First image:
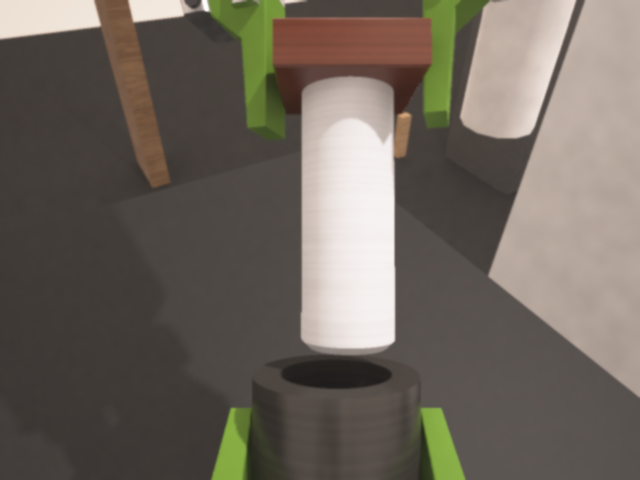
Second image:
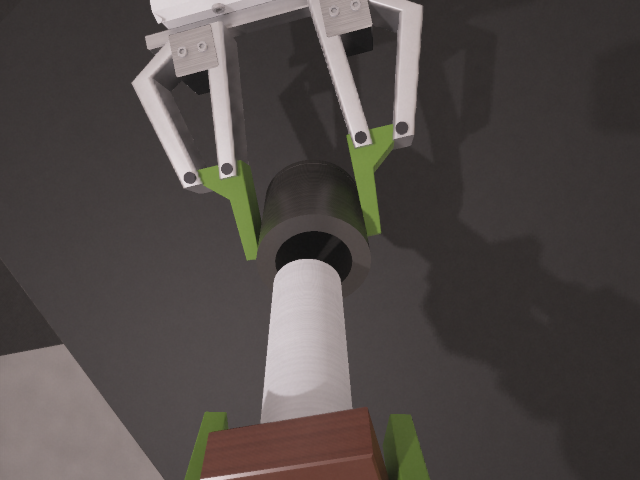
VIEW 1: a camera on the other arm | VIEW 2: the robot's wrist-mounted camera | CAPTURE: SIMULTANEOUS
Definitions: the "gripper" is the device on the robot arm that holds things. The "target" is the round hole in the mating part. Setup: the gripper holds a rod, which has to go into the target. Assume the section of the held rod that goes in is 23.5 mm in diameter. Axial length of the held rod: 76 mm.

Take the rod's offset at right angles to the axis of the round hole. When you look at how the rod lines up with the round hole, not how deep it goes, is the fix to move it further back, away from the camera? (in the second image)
No

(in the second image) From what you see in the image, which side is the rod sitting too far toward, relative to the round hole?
The left

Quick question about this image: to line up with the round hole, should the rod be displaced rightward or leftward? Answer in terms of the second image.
It should be displaced rightward.

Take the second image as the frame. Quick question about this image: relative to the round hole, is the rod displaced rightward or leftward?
It's displaced leftward.
